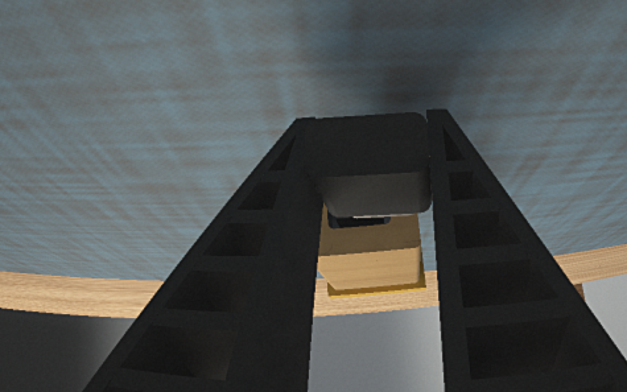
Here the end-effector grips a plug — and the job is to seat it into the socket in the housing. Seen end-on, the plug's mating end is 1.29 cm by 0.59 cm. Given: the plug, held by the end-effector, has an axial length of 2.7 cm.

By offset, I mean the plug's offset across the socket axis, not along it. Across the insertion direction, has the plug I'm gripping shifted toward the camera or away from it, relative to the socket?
It has shifted toward the camera.
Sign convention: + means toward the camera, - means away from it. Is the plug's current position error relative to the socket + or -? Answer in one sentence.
The error is +.
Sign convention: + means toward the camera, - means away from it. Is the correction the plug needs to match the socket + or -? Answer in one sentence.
The correction is -.
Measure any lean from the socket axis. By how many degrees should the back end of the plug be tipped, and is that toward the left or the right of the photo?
2°, toward the right.
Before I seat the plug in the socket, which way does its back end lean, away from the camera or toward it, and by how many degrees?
Away from the camera, by 2 degrees.
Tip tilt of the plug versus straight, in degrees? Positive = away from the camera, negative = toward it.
-2°
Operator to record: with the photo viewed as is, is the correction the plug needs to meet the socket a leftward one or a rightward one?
Leftward
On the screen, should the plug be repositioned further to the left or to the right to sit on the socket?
It should be repositioned further to the left.
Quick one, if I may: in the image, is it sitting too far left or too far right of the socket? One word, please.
right
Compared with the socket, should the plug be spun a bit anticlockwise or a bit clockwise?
anticlockwise
